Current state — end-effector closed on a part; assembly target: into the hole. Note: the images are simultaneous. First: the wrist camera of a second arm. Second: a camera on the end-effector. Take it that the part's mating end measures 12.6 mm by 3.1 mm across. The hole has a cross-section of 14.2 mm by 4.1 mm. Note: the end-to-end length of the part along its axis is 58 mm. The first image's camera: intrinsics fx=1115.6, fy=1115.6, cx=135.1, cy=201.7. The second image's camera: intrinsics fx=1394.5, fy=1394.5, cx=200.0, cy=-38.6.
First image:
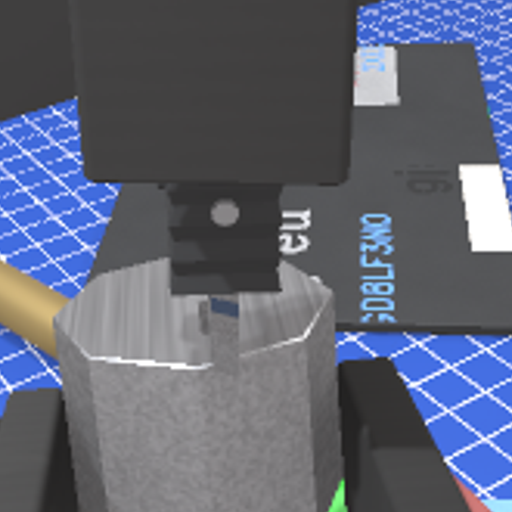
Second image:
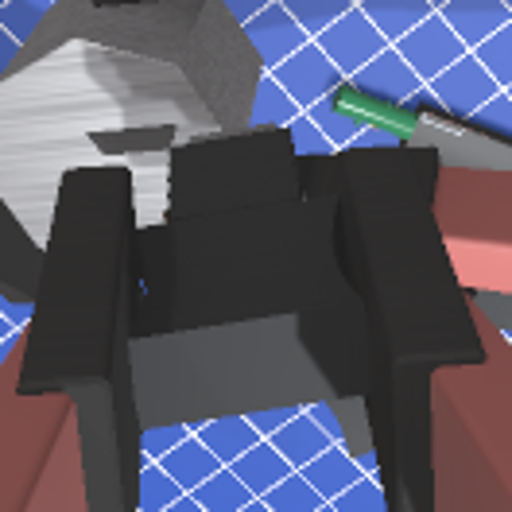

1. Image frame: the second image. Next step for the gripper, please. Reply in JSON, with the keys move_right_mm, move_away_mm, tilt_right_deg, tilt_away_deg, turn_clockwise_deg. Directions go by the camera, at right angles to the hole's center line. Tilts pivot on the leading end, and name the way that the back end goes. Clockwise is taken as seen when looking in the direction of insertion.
{"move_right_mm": -13.2, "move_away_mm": 8.5, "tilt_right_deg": -8, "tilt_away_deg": 9, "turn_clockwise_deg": -1}
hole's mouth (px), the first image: (214, 316)
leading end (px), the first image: (222, 346)
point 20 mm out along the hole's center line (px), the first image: (201, 177)
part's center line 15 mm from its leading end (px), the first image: (221, 242)
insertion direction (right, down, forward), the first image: [0.11, 0.94, 0.32]
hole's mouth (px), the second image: (134, 140)
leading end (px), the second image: (233, 138)
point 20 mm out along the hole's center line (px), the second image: (100, 212)
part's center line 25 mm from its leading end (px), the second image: (239, 218)
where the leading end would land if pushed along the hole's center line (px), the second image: (237, 127)
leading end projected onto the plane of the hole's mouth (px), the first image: (225, 369)
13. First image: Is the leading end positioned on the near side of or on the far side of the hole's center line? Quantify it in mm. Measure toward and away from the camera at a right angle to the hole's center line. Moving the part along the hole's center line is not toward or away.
near side, 15.7 mm
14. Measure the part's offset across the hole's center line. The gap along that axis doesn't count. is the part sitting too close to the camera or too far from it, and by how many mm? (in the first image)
too close to the camera, 15.7 mm
